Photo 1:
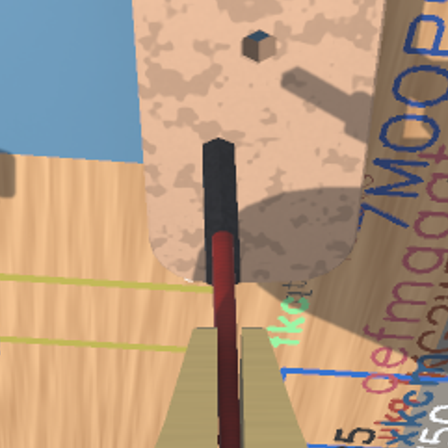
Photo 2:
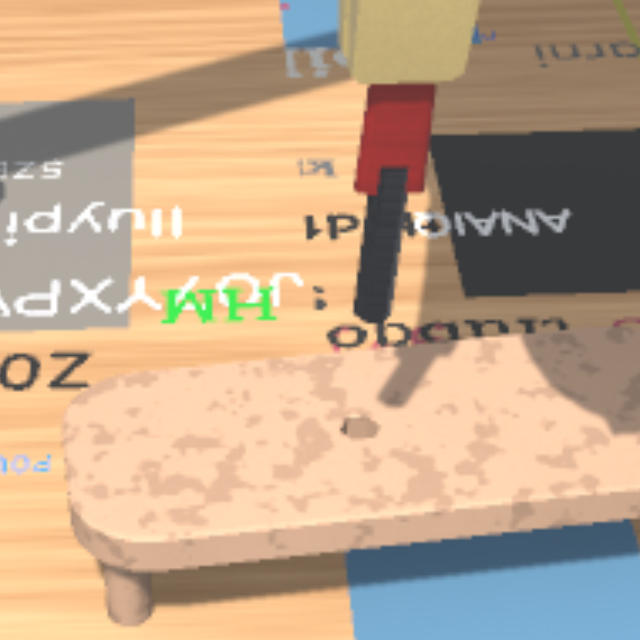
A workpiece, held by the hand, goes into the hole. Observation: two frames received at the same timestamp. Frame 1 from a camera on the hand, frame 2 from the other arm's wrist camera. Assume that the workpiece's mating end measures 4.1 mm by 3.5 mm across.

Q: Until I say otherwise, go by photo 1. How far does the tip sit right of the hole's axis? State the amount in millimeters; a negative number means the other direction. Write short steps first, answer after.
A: Tip at [218, 150], hole at [259, 47]
Gap along the axis ≈ 18.7 mm
Pushed straight in, it lands at [215, 47]
Its miss has a component of 43.6 px left
Scale that way ≈ 8.39 px/mm
Offset = 43.6 / 8.39 = 5.2 mm
So: -5.2

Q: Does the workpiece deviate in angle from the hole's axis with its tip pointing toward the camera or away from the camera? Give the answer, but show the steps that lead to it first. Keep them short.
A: If it were straight, the workpiece would be seen about 40° from end-on
It's seen about 45° from end-on
Its rear end leans 45 - 40 = 5° away from the camera, so its tip points toward the camera
So: Toward

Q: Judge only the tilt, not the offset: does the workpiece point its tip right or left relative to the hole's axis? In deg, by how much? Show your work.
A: Tip at [218, 150]
30 mm back along its center line: [227, 377]
If it were straight, that would be at [222, 359]
The difference has a component of 3.0 px right
At about 10.52 px/mm, that's 3.0 / 10.52 = 0.3 mm
Its rear end leans asin(0.3 / 30) = 1° that way, so its tip points left
So: Left, 1°
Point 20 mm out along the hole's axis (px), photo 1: [266, 158]
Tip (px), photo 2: [371, 313]
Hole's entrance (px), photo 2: [360, 426]
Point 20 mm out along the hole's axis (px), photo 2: [363, 275]
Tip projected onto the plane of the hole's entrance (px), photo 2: [368, 456]

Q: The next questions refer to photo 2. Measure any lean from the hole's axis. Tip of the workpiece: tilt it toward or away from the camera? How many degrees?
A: Away, 2°

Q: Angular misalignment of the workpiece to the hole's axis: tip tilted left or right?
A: Left
